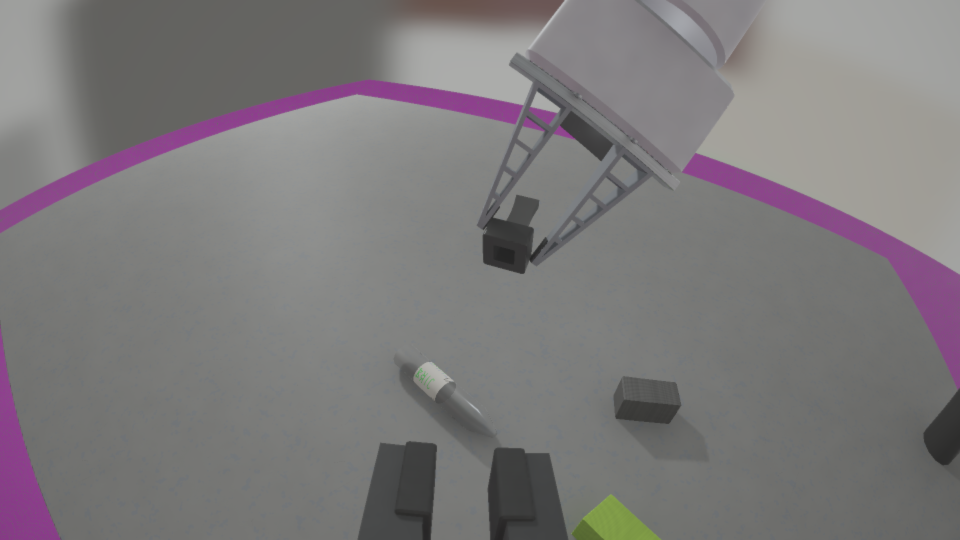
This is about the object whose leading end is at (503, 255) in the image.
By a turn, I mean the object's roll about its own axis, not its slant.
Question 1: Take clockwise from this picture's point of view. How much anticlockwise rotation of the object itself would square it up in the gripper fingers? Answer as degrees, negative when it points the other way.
-30

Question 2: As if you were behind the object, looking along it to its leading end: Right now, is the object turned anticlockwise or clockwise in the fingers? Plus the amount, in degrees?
30 degrees clockwise
